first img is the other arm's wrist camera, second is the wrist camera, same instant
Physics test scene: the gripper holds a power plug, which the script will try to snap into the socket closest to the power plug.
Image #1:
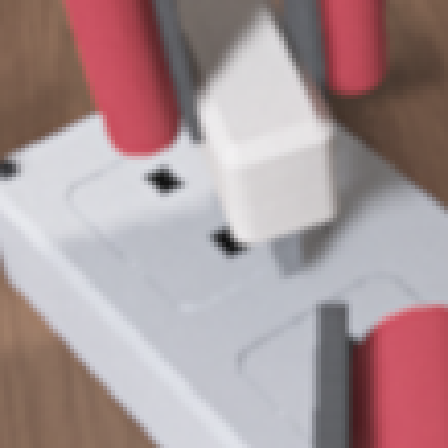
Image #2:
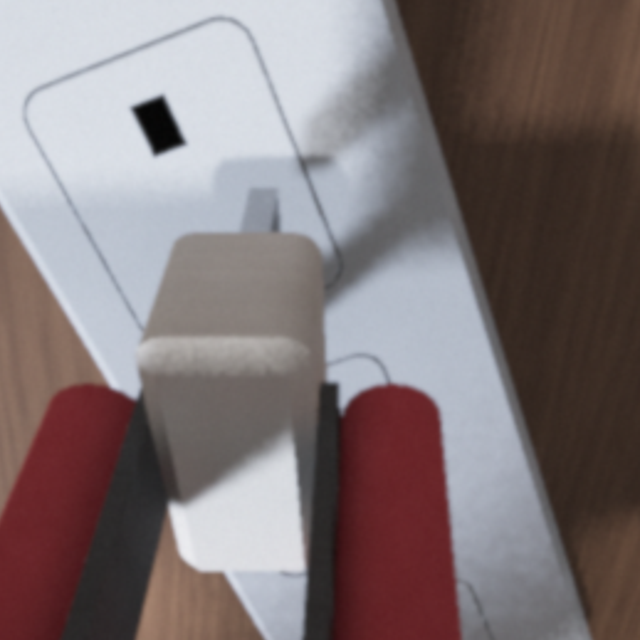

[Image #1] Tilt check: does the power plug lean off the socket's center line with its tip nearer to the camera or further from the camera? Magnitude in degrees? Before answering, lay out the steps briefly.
If it were straight, the power plug would be seen about 47° from end-on
It's seen about 36° from end-on
Its rear end leans 47 - 36 = 11° nearer to the camera, so its tip points further from the camera
So: Further, 11°

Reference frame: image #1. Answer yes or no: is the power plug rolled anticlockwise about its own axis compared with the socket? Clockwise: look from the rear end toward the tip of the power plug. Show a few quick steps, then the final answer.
Across its tip, its midline runs from (258, 220) to (278, 214)
Matched to the socket, that would run from (259, 223) to (277, 211)
So it's rolled about 19° clockwise
So: No

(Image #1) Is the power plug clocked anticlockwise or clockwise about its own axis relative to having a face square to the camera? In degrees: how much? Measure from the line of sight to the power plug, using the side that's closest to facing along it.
Anticlockwise, 11°

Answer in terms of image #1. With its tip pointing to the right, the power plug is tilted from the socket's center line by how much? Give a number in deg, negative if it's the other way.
3

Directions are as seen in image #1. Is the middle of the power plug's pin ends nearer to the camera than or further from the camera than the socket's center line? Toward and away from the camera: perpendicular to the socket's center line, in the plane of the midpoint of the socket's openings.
Nearer

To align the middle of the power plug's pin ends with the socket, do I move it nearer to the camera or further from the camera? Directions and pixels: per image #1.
Further
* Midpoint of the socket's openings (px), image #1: (196, 210)
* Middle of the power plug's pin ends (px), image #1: (268, 217)
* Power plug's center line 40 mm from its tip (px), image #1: (244, 71)
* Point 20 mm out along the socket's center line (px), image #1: (184, 127)
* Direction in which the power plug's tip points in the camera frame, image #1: [0.04, 0.53, 0.85]
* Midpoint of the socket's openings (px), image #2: (192, 196)
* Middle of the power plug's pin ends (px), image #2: (271, 270)
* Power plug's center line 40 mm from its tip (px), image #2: (241, 459)
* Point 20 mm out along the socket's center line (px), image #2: (177, 245)
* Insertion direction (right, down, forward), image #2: [-0.09, -0.51, 0.86]
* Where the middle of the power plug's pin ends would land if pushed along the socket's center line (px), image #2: (272, 260)
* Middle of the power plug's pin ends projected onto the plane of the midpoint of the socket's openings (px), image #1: (270, 232)
